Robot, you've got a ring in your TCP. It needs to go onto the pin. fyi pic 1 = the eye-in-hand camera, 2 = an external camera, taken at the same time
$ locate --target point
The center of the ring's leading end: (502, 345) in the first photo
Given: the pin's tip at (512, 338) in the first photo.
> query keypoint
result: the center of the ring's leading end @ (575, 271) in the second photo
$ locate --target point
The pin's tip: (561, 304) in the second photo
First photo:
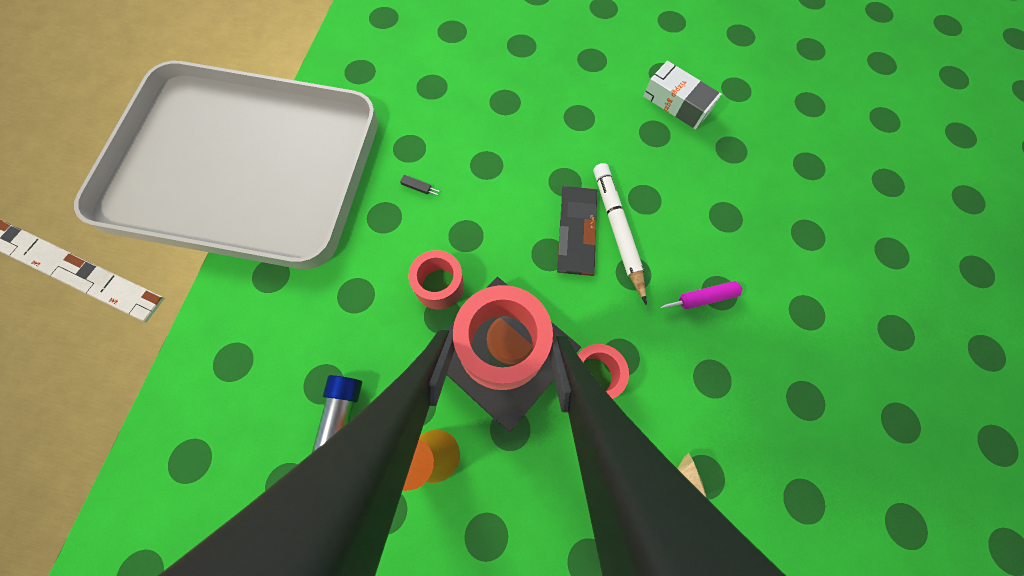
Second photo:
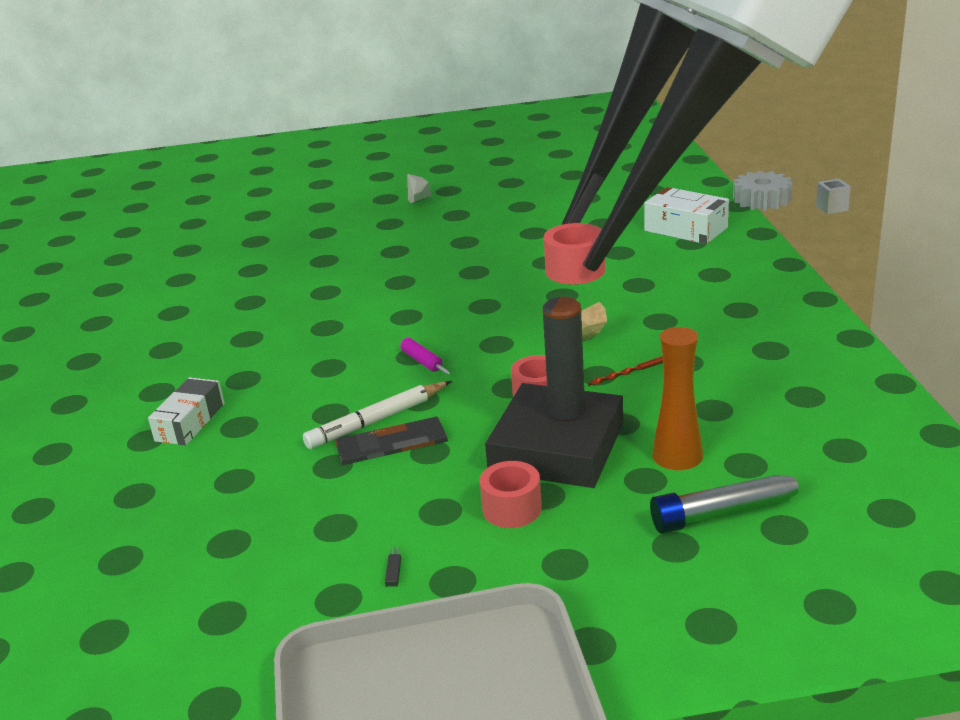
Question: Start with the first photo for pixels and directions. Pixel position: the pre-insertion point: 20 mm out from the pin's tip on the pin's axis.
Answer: (513, 326)
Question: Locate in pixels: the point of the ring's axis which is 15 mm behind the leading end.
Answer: (502, 336)
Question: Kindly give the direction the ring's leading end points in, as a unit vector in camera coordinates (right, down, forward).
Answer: [-0.03, 0.32, 0.95]
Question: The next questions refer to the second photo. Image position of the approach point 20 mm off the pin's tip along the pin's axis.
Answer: (560, 270)
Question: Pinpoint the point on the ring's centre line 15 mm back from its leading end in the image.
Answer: (574, 244)
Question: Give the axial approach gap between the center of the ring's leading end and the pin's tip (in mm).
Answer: 19.7 mm
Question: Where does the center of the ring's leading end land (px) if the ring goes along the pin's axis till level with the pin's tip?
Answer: (576, 304)
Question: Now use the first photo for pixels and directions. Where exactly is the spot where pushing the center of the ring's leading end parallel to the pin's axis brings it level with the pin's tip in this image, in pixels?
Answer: (501, 355)
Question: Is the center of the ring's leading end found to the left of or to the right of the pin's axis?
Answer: left
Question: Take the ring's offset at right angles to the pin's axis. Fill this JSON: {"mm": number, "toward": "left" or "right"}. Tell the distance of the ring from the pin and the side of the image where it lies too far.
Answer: {"mm": 4.1, "toward": "left"}
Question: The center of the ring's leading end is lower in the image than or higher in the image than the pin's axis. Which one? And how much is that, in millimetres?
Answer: lower, 7.0 mm
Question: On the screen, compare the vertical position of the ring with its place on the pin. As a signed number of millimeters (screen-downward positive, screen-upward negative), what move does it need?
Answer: -7.0 mm
